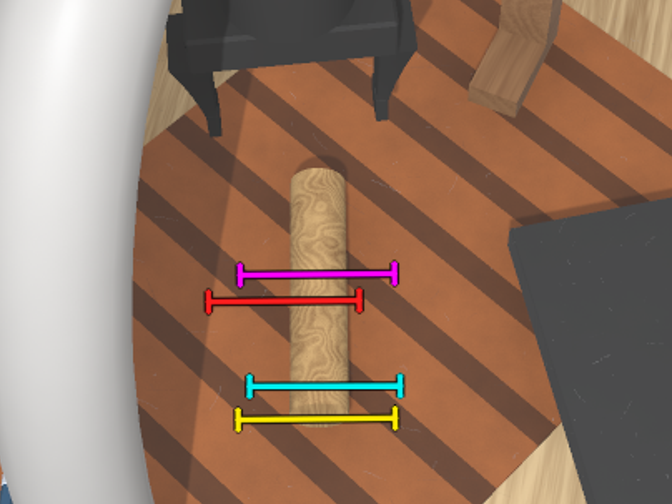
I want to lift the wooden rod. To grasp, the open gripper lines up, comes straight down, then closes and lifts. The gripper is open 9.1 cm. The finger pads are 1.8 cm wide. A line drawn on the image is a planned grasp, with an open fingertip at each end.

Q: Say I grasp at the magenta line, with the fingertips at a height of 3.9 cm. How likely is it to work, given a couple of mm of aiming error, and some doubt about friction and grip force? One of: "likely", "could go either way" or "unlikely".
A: unlikely
